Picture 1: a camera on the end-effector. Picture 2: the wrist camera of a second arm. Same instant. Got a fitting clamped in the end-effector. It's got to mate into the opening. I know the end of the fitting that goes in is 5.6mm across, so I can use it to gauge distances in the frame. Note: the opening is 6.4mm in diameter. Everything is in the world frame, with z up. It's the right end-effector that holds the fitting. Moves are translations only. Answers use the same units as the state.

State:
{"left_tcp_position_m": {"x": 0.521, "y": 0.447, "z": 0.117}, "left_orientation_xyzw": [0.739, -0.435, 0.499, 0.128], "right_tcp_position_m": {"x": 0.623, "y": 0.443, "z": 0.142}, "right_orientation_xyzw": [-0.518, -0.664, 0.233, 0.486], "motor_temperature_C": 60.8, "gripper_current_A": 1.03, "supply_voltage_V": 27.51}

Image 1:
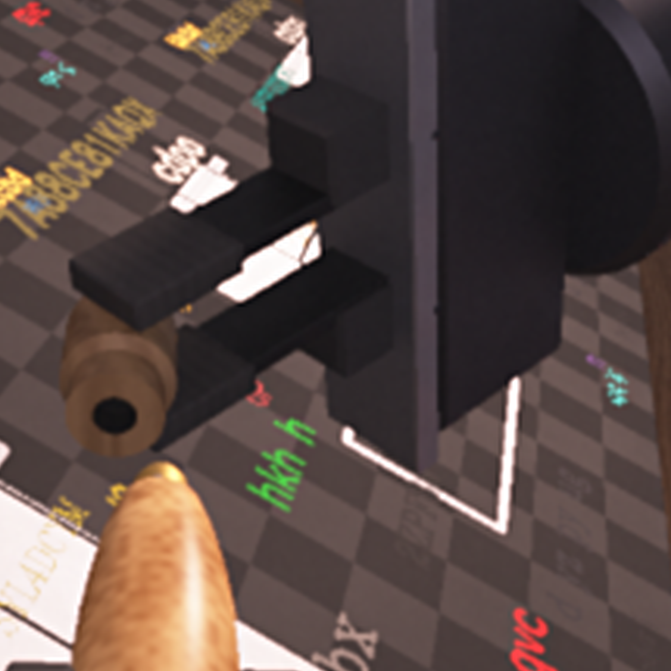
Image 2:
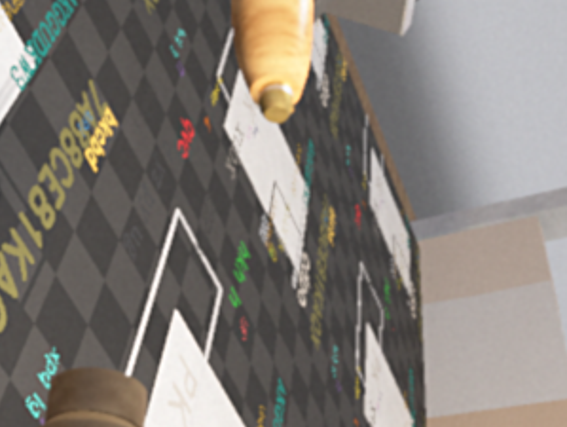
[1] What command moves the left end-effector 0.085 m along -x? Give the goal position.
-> {"x": 0.436, "y": 0.447, "z": 0.117}
